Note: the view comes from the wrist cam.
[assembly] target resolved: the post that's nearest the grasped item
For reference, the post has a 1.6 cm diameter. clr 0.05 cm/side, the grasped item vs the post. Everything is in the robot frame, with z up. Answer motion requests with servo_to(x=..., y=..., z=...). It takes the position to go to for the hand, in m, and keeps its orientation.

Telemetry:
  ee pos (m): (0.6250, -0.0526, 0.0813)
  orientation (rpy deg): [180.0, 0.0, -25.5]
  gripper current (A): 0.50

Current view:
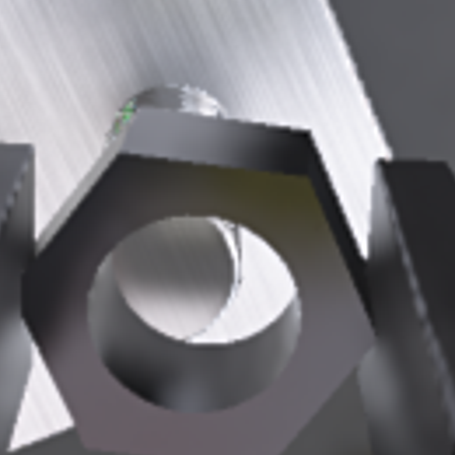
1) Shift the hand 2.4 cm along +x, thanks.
servo_to(x=0.6490, y=-0.0526, z=0.0813)
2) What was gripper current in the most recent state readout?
0.50 A
